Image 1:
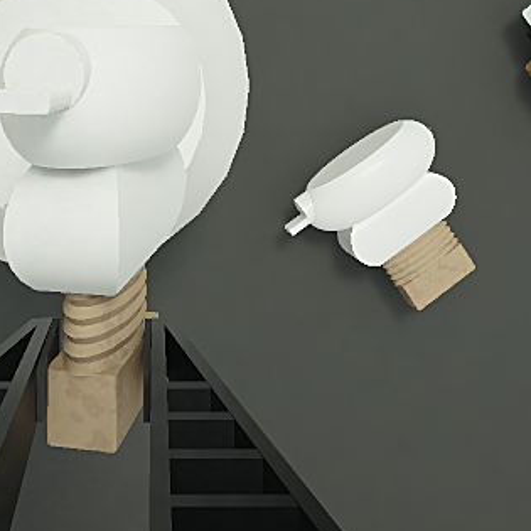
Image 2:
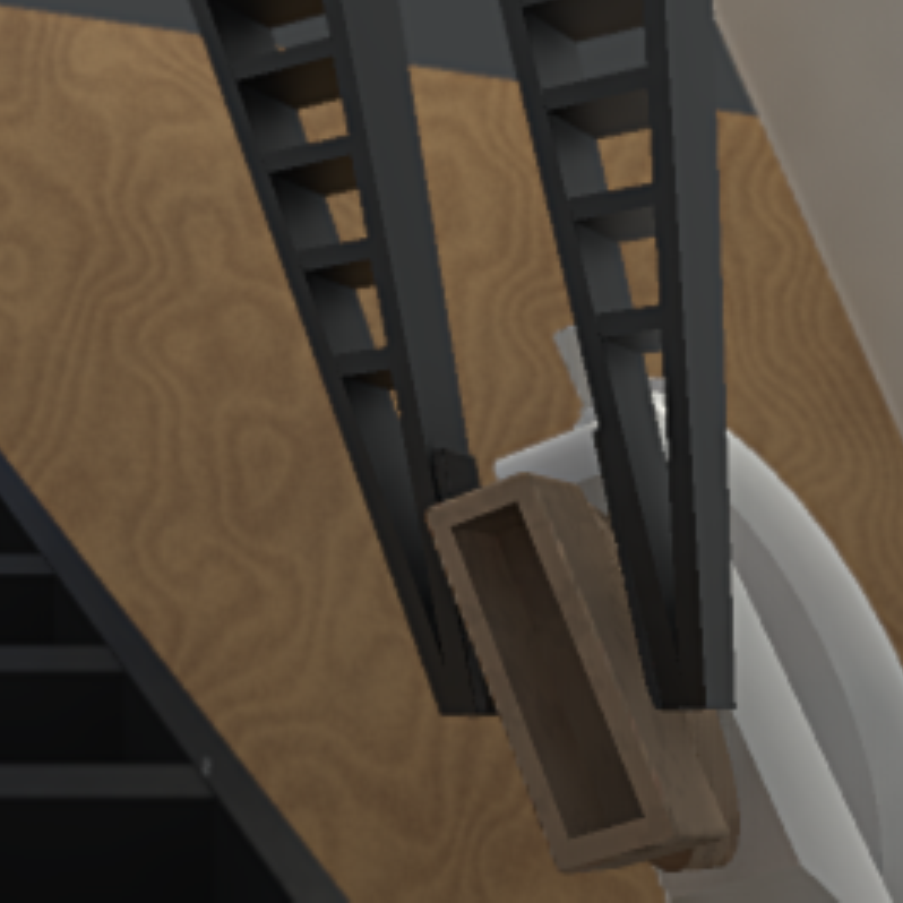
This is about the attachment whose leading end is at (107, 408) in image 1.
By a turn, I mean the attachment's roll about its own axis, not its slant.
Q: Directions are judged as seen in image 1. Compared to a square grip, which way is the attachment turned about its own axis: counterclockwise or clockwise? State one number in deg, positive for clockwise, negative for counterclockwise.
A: +13

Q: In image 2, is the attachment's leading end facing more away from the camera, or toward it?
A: Toward

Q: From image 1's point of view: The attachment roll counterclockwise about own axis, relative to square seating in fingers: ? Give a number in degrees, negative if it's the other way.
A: -13
